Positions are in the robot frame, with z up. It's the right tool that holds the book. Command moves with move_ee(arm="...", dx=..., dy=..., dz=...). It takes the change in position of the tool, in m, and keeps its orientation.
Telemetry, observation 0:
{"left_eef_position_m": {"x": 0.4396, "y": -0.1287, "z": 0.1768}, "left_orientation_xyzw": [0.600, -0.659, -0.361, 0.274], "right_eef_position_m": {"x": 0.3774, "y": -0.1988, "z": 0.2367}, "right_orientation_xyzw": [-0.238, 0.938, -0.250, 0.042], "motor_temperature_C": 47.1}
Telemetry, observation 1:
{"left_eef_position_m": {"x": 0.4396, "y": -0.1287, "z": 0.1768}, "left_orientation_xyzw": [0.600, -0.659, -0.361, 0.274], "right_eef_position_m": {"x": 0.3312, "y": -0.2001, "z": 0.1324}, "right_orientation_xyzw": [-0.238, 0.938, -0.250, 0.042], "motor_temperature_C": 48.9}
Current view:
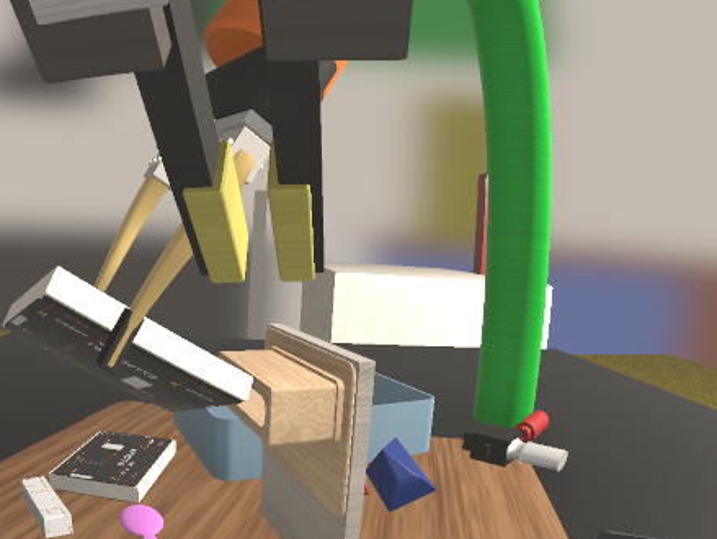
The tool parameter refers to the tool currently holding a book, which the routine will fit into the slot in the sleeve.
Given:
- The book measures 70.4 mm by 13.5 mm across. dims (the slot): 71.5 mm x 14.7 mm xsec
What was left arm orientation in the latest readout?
[0.600, -0.659, -0.361, 0.274]
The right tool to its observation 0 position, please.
move_ee(arm="right", dx=0.0462, dy=0.0013, dz=0.1043)
